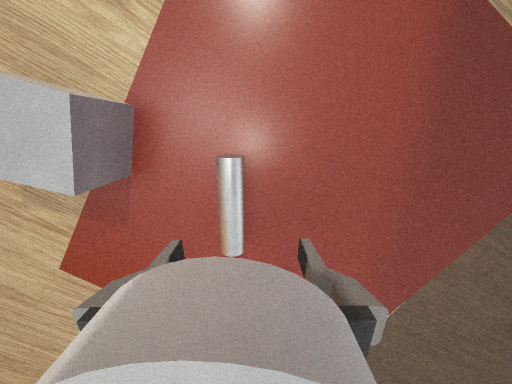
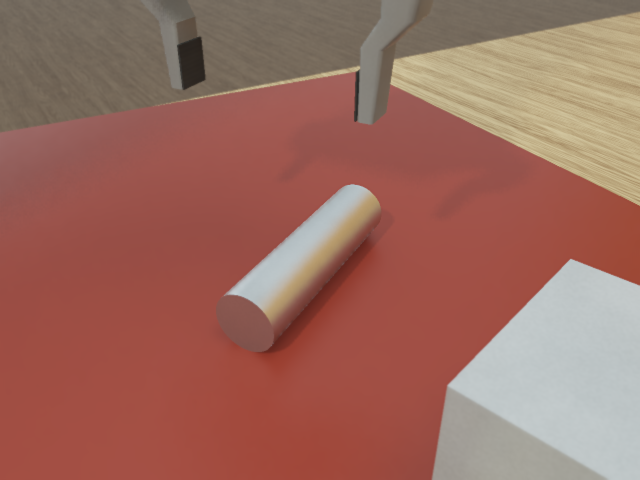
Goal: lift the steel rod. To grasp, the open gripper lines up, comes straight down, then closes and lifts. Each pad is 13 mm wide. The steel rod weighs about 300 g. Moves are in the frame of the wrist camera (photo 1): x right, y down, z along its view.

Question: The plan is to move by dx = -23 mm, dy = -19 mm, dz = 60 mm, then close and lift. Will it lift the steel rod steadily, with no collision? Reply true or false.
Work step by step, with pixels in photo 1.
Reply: Open fingertips: (183, 207) and (257, 206)
Their height above the table: 11 mm
Way in: clear.
The fingers overlap it by 13 mm from their tips.
Width at the pads: 22 mm
Once gripped, the pads press on it head-on.
Weight: about 300 g
Center of mass: (231, 206), 1 mm horizontally from the middle of where it's gripped
The pads can hold that.
Answer: true
